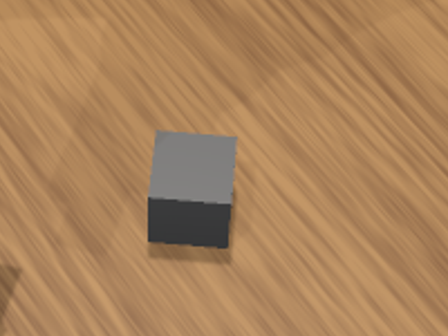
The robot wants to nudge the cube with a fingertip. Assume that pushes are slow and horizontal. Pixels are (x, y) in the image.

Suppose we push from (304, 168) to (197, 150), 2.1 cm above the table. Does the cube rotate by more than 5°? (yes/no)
yes
